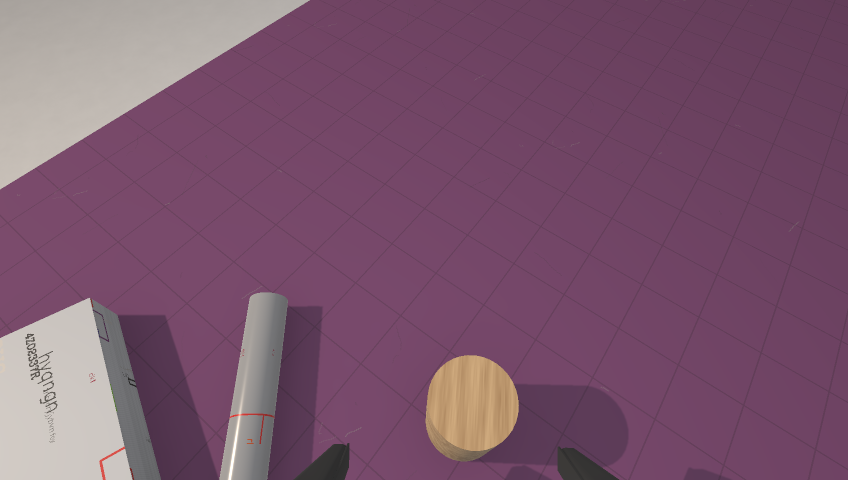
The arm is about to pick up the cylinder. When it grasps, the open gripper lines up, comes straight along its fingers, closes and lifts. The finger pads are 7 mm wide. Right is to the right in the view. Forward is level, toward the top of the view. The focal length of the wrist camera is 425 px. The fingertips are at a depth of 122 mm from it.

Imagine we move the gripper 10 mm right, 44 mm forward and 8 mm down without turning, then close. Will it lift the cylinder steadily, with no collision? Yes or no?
No

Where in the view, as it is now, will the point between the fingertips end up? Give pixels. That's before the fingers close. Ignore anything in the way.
[474, 322]

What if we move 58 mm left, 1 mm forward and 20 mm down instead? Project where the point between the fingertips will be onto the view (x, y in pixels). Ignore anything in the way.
[271, 458]

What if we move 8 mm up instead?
[456, 453]

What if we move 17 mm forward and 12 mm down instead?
[449, 404]

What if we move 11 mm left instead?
[415, 456]

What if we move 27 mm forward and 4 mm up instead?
[451, 359]

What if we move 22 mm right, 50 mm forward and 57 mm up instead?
[556, 199]
